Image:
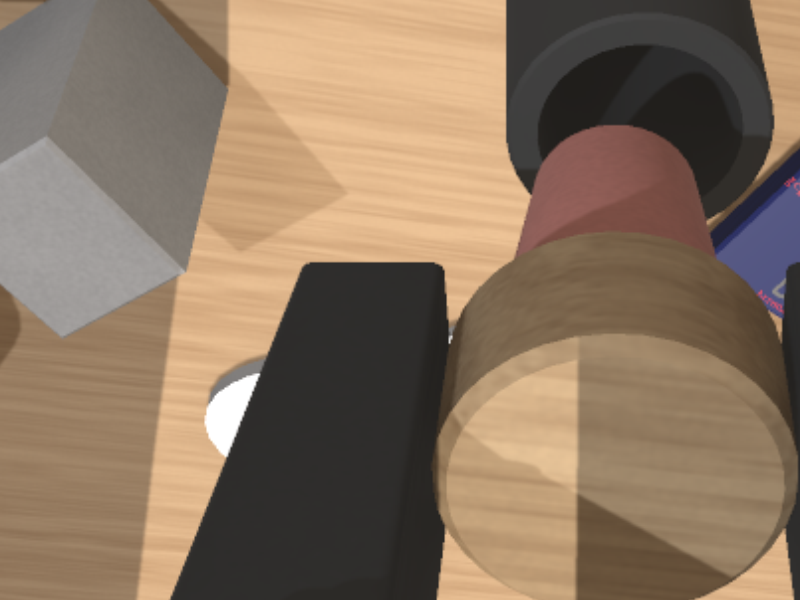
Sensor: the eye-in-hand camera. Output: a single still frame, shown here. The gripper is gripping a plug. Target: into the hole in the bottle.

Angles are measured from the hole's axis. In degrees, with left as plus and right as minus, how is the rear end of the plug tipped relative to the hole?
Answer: +2.3°
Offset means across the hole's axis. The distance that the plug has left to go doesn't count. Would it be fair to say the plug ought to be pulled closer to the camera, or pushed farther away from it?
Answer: pulled
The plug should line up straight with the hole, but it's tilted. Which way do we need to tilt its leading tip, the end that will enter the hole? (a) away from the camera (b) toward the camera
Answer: b
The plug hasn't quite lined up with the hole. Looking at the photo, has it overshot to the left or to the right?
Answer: It has overshot to the left.
